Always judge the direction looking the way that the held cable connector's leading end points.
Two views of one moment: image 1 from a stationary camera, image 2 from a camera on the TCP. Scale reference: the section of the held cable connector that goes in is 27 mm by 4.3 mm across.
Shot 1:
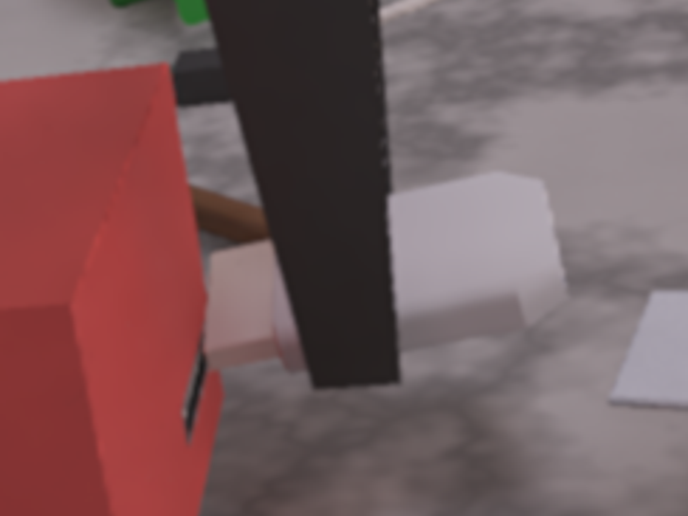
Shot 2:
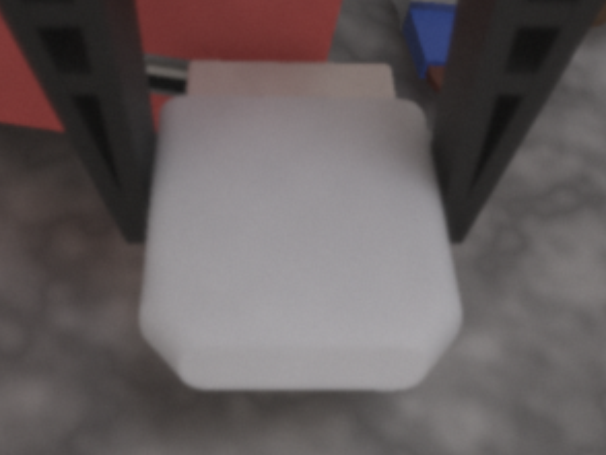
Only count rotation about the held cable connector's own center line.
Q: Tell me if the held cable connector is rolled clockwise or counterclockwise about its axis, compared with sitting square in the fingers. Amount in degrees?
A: 2° clockwise
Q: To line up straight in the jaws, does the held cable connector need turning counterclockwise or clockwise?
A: counterclockwise
